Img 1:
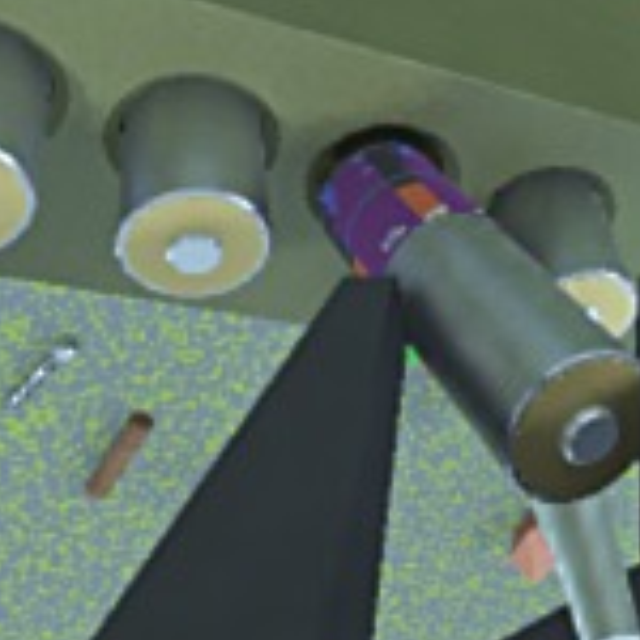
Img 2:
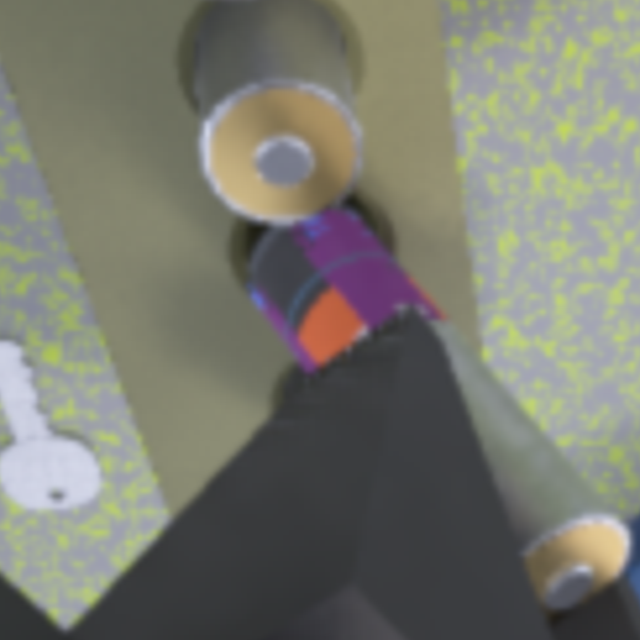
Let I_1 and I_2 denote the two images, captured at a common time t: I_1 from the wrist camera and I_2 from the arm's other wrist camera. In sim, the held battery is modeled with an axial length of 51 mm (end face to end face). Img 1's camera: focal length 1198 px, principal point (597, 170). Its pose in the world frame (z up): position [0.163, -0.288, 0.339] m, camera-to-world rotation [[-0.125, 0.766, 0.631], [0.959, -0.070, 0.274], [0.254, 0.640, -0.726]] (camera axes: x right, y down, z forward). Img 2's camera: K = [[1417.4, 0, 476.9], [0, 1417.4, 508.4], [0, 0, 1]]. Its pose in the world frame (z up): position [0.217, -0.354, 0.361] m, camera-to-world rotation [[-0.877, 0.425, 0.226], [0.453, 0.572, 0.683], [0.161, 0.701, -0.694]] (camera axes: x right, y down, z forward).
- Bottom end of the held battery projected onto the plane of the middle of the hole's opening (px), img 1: (376, 186)
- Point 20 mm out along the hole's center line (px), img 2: (329, 367)
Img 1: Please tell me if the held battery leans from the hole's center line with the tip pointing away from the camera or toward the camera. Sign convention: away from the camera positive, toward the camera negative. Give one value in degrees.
16
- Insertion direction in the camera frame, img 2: [-0.16, -0.70, 0.69]
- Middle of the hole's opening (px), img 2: (313, 250)
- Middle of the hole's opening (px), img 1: (383, 184)
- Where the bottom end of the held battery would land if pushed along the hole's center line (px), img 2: (306, 246)
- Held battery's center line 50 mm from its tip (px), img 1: (586, 431)
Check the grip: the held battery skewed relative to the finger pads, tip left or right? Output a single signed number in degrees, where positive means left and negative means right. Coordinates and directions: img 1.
29
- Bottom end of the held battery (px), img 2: (308, 260)
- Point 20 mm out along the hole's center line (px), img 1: (407, 308)
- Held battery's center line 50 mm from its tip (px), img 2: (562, 580)
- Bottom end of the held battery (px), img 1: (379, 200)
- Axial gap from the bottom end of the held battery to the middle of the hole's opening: 2.5 mm
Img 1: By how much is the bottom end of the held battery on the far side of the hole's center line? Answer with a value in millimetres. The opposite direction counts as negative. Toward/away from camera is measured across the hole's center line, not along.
0.2
